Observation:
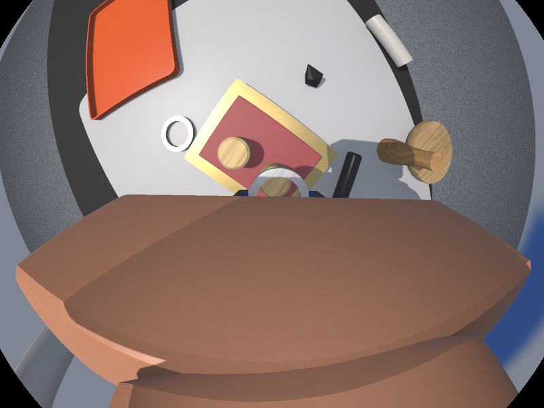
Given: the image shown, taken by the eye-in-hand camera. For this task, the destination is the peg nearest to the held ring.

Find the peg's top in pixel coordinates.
(274, 183)
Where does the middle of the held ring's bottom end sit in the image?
(278, 195)
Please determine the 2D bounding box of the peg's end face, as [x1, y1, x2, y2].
[261, 169, 288, 196]
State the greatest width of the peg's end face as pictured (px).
28 px
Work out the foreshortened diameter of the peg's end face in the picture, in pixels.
27 px
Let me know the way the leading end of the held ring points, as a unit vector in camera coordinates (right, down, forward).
[-0.02, -0.32, 0.95]
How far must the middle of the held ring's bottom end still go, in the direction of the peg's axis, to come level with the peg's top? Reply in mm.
Can't tell exactly from nearly end-on: probably 20 to 36 mm. A side view would help.
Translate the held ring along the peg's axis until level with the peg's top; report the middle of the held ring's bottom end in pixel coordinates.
(276, 183)
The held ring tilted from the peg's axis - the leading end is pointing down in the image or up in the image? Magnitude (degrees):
0 degrees
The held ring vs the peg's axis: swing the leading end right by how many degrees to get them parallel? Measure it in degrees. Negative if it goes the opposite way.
0
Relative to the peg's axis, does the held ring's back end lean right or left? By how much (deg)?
0 degrees
